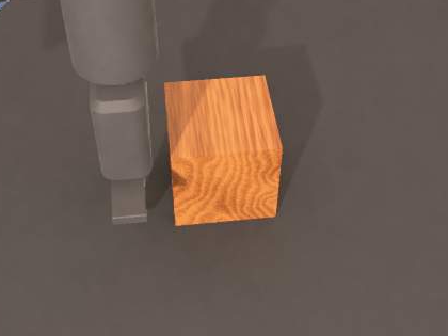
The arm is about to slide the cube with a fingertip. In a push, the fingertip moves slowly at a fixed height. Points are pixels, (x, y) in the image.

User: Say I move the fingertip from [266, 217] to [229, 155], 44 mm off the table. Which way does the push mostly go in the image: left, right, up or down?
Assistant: up

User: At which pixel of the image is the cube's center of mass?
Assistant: [220, 150]

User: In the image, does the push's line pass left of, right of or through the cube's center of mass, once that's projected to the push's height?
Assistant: Through it

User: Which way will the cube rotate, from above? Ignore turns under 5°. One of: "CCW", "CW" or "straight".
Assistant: straight
